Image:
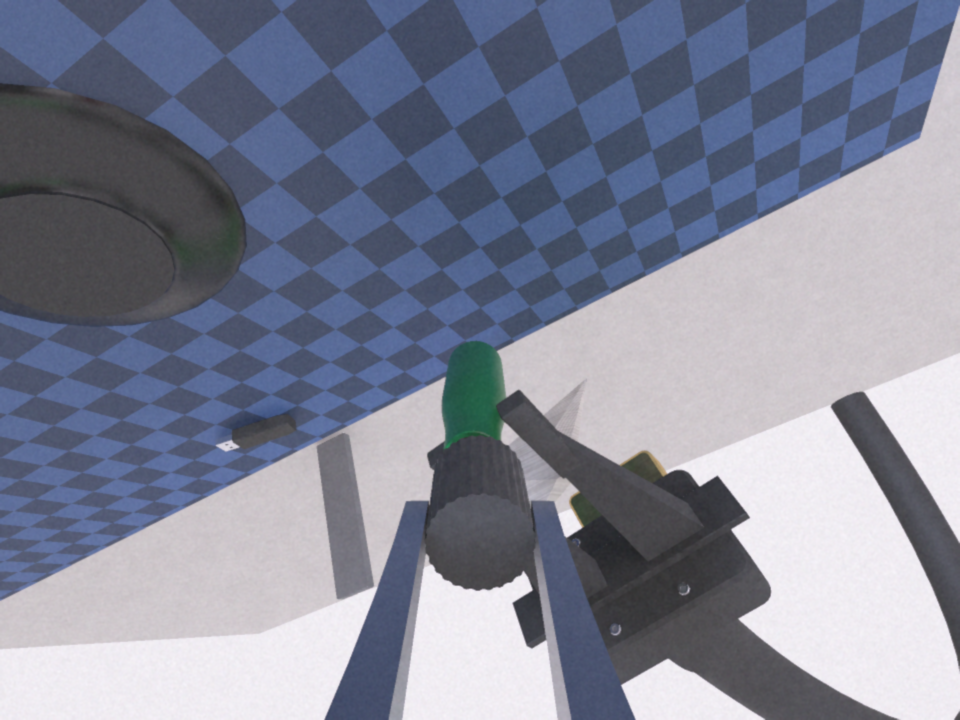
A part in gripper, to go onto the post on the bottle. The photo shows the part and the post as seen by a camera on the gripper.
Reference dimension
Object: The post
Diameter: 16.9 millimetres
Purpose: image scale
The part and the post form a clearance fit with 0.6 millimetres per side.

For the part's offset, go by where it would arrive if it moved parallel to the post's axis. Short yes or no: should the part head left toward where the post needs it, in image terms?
Yes
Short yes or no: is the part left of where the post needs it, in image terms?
No
